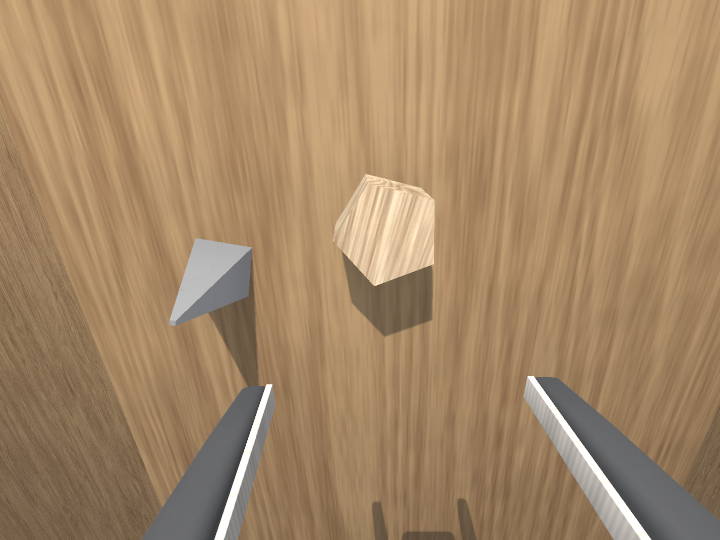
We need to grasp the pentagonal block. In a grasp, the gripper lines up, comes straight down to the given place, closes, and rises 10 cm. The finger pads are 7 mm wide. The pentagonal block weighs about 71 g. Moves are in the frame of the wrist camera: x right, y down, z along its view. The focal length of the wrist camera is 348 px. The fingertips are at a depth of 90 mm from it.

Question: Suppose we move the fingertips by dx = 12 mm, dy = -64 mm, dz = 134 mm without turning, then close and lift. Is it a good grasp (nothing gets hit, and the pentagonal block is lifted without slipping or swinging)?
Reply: No

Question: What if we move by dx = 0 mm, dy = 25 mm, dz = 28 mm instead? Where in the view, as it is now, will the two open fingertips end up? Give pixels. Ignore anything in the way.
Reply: (294, 437) and (486, 431)

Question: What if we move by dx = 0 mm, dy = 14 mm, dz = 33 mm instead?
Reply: (297, 399) and (480, 393)

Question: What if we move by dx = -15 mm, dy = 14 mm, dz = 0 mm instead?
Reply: (218, 446) and (468, 438)
